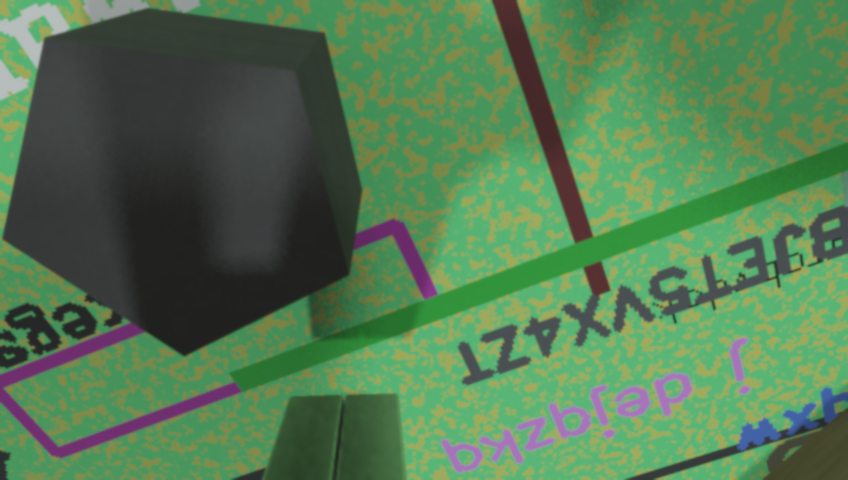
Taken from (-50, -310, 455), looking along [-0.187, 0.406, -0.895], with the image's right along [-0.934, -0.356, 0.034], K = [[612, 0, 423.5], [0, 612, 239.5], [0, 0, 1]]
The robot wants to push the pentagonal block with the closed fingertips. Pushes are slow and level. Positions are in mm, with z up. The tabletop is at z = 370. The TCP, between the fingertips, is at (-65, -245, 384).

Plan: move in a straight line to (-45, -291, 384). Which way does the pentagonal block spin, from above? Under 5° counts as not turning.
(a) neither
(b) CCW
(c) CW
b

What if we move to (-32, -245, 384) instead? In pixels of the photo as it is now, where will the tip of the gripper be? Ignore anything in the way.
(120, 363)
